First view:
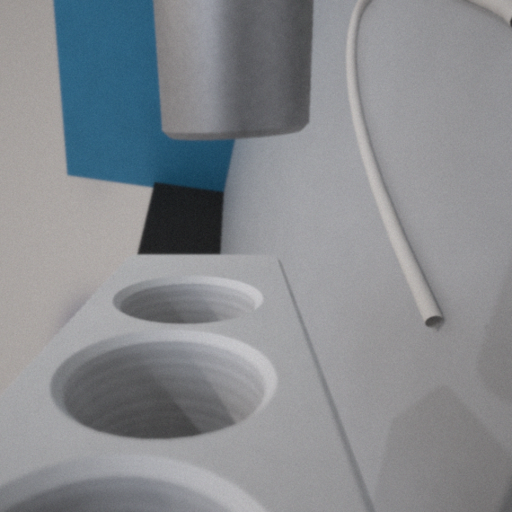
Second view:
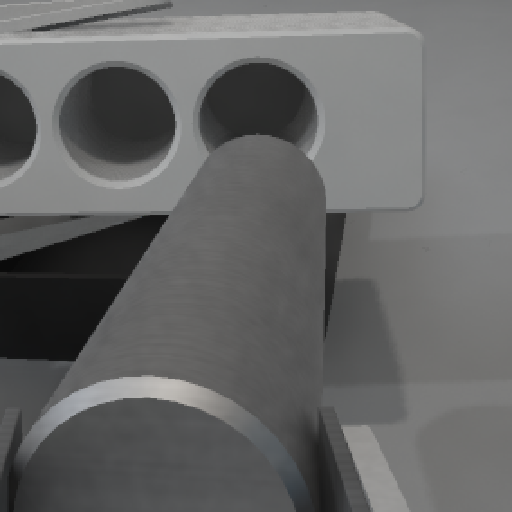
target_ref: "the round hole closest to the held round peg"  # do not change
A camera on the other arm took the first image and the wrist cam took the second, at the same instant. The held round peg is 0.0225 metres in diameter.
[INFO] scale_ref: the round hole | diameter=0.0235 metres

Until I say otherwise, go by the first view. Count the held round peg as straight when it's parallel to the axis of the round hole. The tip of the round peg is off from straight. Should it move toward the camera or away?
toward

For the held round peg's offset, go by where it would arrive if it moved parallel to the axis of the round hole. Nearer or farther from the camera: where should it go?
farther

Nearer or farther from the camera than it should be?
nearer

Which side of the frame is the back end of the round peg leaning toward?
Left

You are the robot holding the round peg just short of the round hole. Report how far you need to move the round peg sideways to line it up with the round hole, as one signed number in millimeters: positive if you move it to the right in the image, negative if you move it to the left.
-7.9 mm

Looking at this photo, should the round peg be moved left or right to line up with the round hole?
It should be moved left.

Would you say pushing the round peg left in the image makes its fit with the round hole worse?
No
